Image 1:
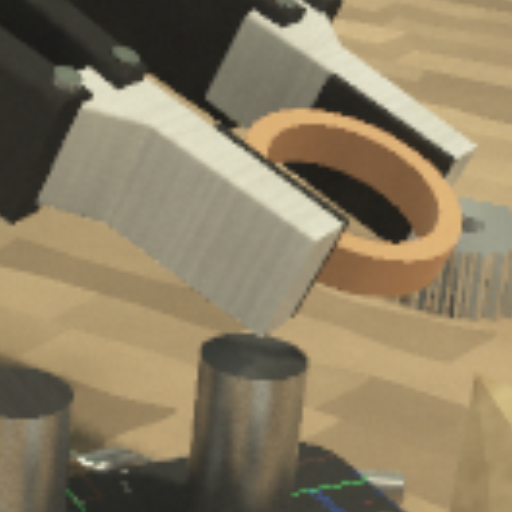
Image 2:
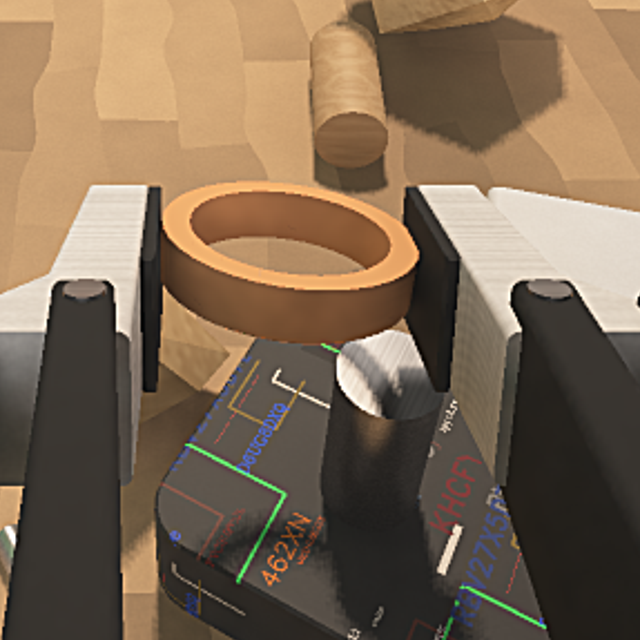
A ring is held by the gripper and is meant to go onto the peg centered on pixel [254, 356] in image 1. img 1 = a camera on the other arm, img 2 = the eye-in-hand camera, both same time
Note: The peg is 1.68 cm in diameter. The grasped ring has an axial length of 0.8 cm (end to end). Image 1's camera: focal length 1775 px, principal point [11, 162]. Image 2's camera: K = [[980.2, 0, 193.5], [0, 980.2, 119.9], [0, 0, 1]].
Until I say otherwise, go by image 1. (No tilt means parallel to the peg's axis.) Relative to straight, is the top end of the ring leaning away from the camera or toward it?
It leans 14 degrees toward the camera.
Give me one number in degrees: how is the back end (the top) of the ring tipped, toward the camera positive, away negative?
+14°
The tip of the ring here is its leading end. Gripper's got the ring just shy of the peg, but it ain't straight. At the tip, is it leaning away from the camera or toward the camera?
Away
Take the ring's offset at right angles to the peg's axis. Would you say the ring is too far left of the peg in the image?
No
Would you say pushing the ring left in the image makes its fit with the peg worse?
No
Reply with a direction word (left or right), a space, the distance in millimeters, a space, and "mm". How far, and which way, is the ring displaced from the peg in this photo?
right 9.8 mm
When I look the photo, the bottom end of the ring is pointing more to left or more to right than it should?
left
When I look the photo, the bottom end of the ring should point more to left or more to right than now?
right
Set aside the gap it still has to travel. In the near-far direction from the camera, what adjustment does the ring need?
Move it nearer the camera.
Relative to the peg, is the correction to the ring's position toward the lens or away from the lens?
Toward the lens
